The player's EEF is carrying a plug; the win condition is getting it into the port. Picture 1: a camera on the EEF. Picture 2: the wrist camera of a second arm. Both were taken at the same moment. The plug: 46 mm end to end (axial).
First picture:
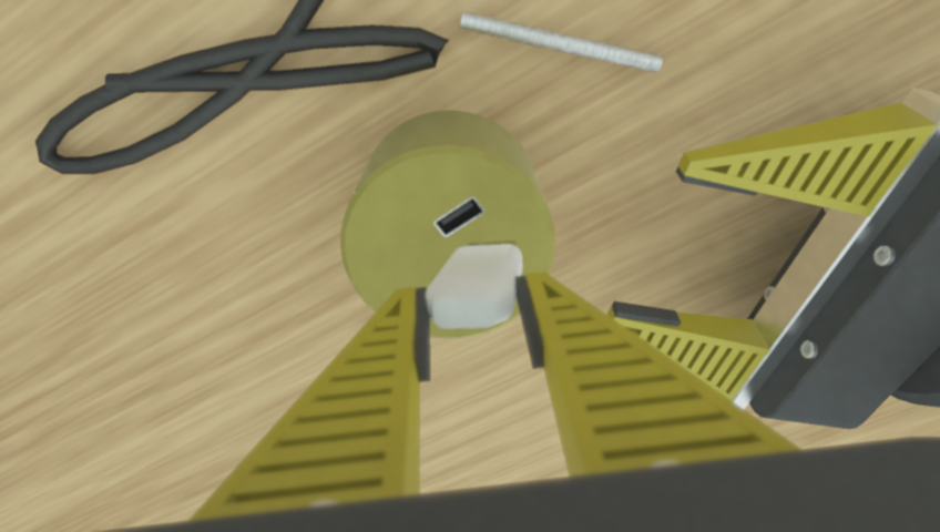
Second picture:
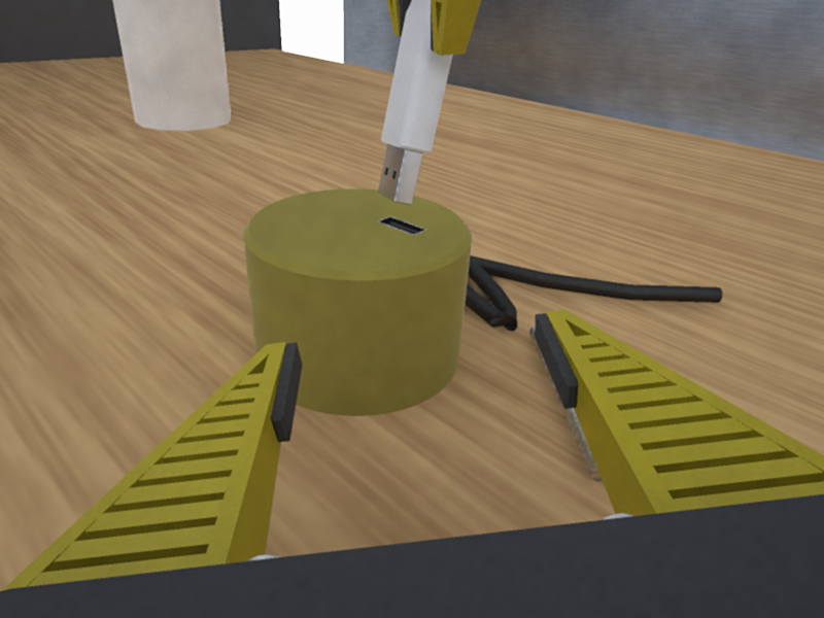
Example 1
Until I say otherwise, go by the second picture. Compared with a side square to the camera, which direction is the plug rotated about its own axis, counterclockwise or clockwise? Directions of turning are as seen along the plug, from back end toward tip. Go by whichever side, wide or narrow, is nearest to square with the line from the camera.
Counterclockwise
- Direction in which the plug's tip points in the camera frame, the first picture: [0.15, -0.26, 0.95]
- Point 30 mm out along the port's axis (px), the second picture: [406, 106]
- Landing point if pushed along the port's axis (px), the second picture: [392, 239]
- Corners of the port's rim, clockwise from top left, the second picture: [378, 221], [390, 217], [425, 229], [413, 234]

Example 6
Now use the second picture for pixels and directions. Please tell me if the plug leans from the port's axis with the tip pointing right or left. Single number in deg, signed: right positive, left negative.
-10

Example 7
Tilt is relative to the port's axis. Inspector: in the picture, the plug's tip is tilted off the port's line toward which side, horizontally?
Left

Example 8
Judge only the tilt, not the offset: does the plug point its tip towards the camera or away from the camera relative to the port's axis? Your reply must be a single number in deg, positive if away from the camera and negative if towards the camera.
-12

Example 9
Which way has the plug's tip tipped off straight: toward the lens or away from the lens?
Toward the lens, by 12°.
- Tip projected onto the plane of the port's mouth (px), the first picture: [491, 232]
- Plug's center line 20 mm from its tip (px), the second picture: [412, 112]

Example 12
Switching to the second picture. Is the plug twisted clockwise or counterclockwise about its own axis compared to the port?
Clockwise
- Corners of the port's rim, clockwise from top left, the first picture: [434, 222], [473, 197], [483, 211], [445, 236]
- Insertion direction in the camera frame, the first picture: [-0.01, -0.47, 0.88]
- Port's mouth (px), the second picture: [401, 225]

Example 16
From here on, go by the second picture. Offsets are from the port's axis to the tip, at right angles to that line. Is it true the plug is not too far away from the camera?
Yes

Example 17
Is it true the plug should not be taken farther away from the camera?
No
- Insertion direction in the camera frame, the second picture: [-0.05, 0.87, 0.50]
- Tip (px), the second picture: [394, 198]
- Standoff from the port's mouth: 10.5 mm
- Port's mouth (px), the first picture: [459, 217]
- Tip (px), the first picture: [493, 249]
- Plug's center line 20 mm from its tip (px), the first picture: [483, 271]
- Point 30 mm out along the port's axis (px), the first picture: [458, 272]

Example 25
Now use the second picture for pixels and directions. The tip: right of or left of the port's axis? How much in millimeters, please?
2.1 mm left

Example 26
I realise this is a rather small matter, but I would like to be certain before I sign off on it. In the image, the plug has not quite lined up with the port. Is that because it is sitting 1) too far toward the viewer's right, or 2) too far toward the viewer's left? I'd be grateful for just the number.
2
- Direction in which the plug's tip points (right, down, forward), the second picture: [-0.22, 0.93, 0.29]
